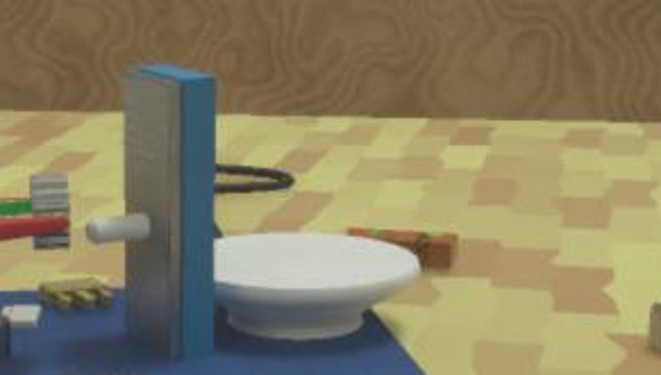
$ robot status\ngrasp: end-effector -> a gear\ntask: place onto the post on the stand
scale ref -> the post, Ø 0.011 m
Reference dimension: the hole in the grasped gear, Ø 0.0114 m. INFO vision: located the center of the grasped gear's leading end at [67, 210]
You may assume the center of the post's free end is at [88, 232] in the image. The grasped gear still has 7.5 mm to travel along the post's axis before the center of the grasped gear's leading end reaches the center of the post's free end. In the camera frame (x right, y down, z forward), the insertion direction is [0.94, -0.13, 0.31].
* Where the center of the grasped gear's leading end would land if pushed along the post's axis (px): [84, 209]
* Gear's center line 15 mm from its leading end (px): [32, 212]
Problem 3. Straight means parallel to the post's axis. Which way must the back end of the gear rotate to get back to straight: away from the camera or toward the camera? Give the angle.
Toward the camera, 17°
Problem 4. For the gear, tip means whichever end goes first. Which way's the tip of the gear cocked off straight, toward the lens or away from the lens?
Toward
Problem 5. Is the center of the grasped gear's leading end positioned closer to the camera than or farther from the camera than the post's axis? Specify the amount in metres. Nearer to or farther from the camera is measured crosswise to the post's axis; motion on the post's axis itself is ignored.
Unclear from this view: somewhere between 0.004 m closer and 0.008 m farther. A closer look or another angle would help.
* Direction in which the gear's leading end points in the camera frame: [1.00, -0.05, 0.02]
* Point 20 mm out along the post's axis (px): [44, 236]
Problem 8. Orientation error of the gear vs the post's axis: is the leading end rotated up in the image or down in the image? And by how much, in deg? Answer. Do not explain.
Down, 3°
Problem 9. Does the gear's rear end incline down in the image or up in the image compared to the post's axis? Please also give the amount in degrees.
Up, 3°
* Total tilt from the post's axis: 17°
